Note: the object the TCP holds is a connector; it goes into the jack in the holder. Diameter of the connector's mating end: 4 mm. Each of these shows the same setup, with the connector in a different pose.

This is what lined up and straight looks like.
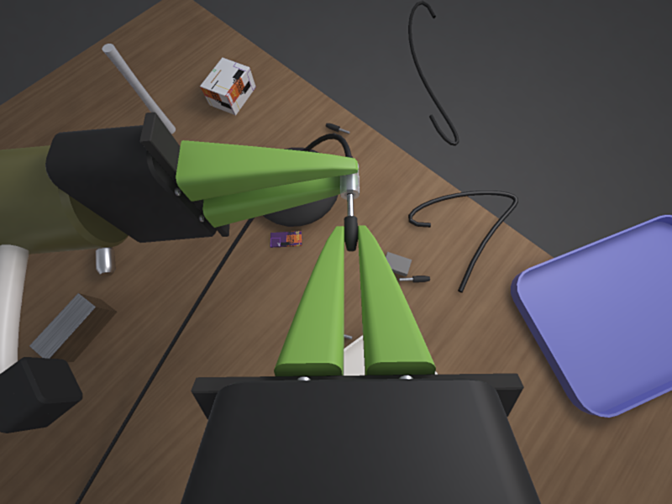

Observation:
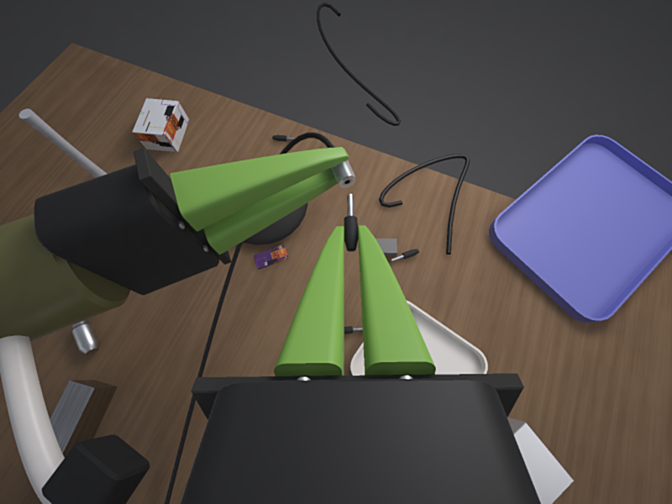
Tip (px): [350, 194]

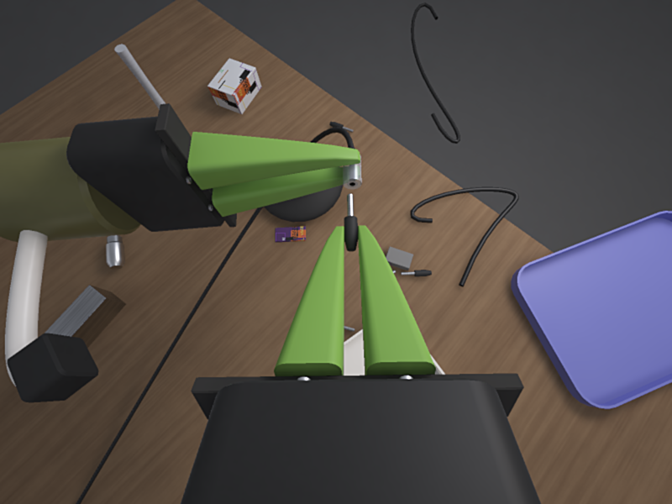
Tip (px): [350, 194]

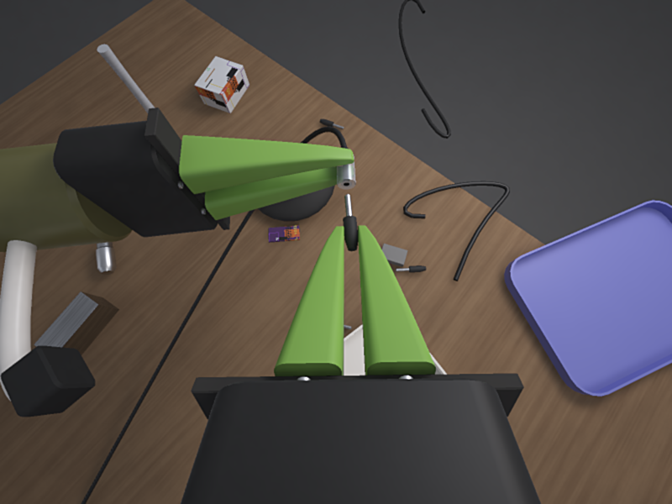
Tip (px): [347, 195]

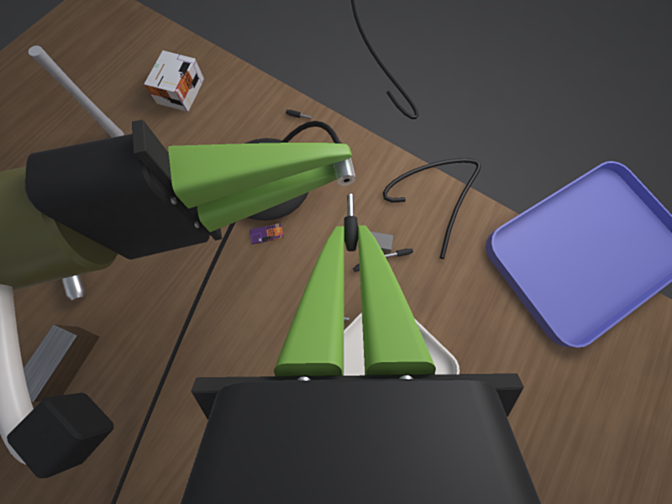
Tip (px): [350, 194]

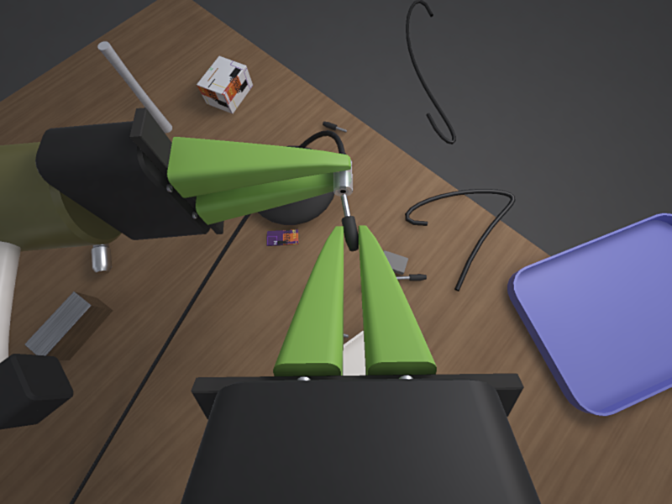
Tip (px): [343, 195]

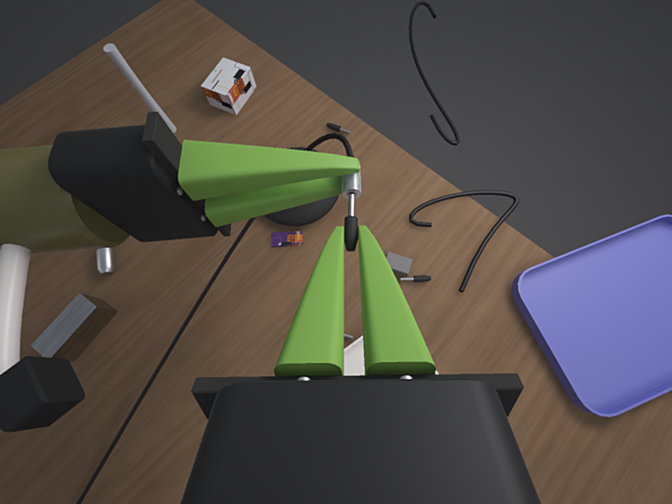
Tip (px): [351, 194]

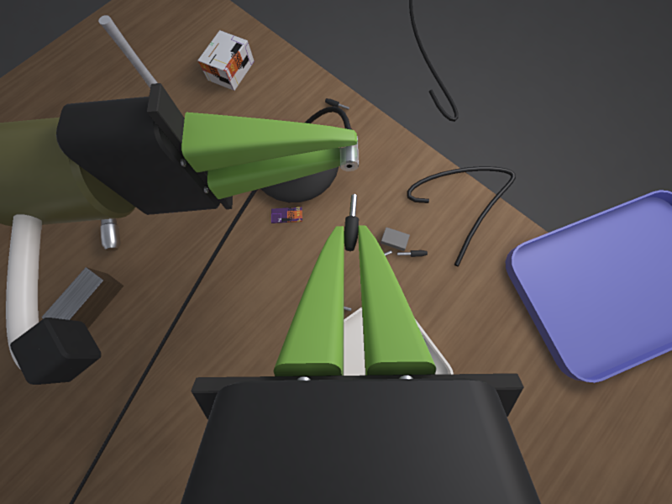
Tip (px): [354, 195]
